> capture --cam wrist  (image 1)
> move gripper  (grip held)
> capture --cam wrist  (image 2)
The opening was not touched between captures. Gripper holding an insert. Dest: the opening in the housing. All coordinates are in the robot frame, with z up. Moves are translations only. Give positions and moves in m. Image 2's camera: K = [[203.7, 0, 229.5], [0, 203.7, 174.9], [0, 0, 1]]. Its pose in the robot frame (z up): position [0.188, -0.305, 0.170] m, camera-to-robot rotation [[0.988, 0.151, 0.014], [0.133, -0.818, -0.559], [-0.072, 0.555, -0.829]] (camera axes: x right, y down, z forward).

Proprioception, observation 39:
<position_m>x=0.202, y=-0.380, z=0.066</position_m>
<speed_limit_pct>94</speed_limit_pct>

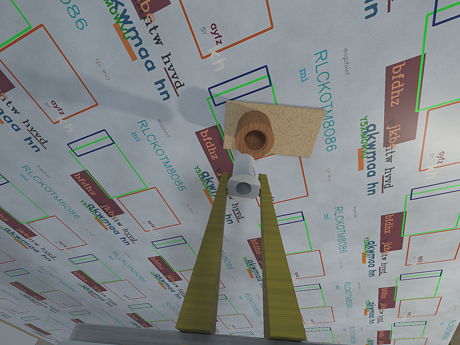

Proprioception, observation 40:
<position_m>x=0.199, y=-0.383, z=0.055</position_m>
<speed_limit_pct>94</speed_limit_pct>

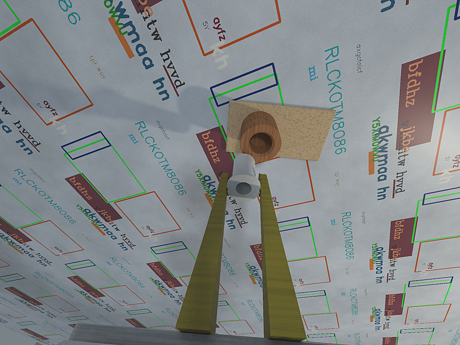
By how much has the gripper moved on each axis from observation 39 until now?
x=-0.003, y=-0.003, z=-0.011

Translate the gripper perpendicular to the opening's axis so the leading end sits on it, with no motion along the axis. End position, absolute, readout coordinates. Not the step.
x=0.208, y=-0.367, z=0.055

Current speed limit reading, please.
94%
